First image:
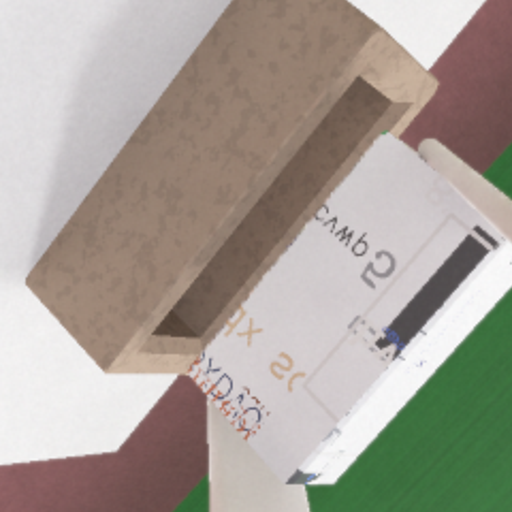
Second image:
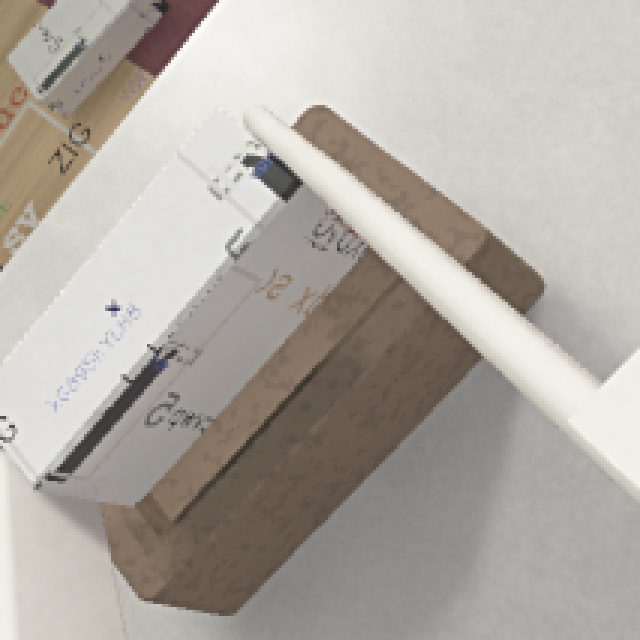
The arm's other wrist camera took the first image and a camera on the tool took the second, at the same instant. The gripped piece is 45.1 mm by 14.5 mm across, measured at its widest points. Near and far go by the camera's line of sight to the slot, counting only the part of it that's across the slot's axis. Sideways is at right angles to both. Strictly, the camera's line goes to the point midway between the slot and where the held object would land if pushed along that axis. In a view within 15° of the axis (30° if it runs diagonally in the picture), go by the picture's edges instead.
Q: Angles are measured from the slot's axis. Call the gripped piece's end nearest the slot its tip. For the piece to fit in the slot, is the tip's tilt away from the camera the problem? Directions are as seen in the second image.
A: Yes
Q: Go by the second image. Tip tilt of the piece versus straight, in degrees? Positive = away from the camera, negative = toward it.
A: +6°
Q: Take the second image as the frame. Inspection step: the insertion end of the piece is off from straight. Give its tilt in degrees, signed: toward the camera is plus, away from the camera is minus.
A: -6°
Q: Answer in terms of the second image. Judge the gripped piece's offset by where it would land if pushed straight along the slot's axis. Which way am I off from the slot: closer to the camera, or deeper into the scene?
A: Closer to the camera.
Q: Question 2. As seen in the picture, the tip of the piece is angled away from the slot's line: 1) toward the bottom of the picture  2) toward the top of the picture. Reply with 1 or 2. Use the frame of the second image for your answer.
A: 2
